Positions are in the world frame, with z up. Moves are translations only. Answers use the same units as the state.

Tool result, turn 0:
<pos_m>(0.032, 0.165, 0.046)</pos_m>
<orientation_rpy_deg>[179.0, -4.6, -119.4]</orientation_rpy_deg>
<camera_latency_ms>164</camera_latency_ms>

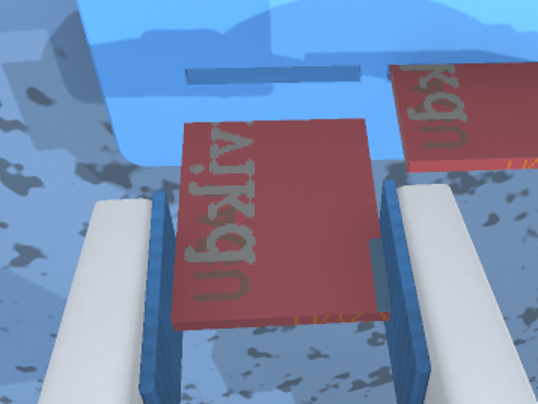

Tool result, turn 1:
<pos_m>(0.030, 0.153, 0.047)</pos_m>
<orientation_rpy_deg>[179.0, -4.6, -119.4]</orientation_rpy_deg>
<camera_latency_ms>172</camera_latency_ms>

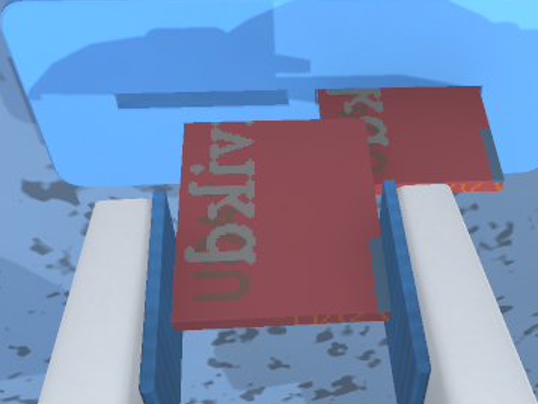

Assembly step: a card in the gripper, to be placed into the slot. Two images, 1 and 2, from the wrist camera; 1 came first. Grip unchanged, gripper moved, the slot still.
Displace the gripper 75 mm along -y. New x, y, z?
(0.030, 0.078, 0.047)

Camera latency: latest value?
172 ms

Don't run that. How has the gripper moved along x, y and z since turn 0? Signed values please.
(-0.002, -0.012, 0.001)
